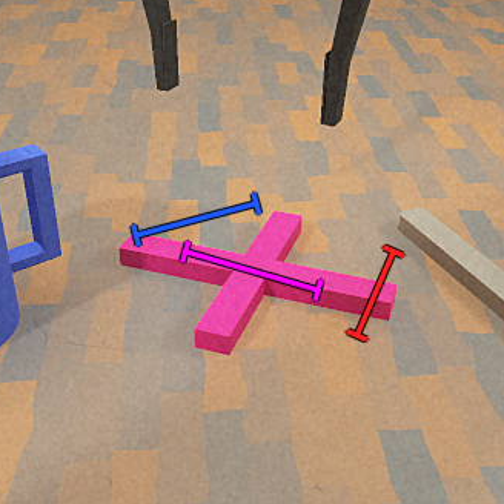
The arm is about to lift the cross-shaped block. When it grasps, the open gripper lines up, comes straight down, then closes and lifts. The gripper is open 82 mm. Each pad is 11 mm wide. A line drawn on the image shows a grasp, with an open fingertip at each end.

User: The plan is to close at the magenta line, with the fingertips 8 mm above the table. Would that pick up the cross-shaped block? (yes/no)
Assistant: no
